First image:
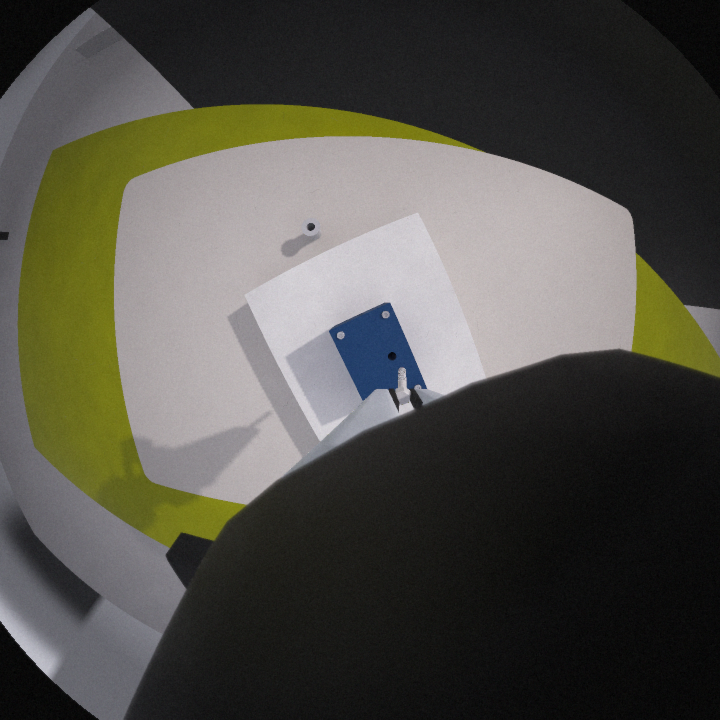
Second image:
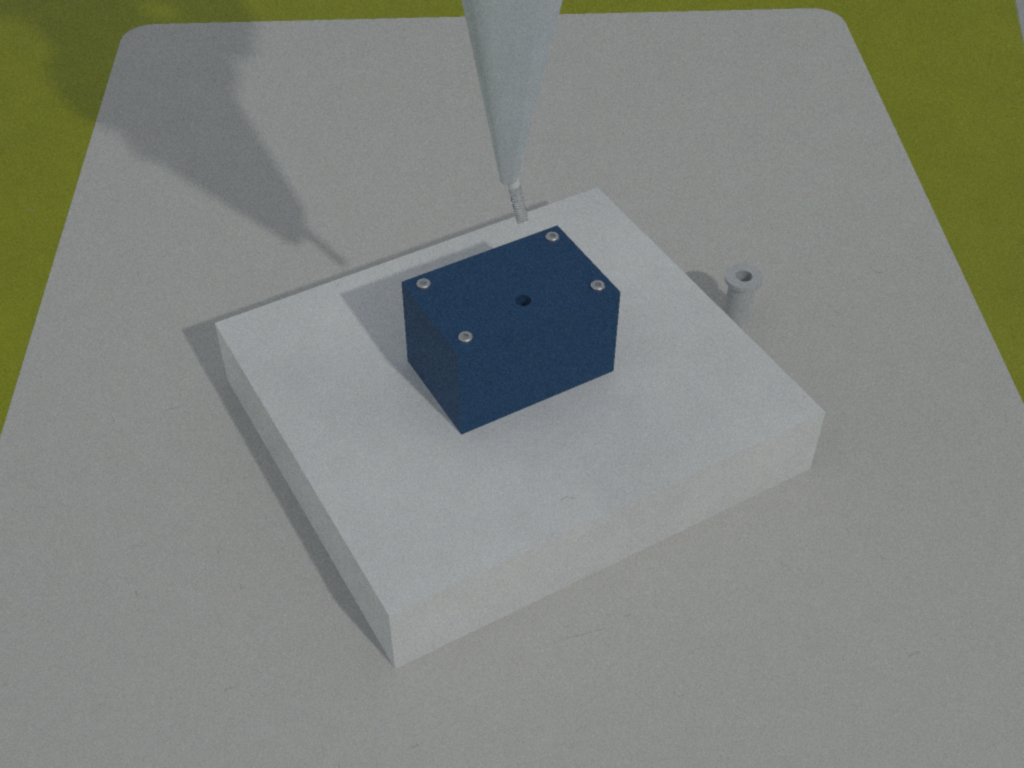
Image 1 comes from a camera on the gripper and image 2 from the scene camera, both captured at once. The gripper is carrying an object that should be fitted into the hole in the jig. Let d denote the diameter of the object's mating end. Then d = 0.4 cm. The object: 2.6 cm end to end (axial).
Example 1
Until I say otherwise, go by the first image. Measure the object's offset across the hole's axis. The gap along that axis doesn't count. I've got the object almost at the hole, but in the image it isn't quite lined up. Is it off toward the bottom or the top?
bottom
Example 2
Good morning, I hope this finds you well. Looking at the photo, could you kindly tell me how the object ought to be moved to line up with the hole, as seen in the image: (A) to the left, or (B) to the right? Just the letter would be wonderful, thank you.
A
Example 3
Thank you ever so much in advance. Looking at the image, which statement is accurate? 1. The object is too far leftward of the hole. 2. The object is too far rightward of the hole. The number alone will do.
2
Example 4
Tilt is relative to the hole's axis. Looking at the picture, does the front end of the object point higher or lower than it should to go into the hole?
higher
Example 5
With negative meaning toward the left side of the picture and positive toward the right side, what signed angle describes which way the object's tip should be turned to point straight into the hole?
-7.1°
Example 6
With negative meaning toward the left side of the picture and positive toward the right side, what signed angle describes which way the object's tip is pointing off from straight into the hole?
+7.1°
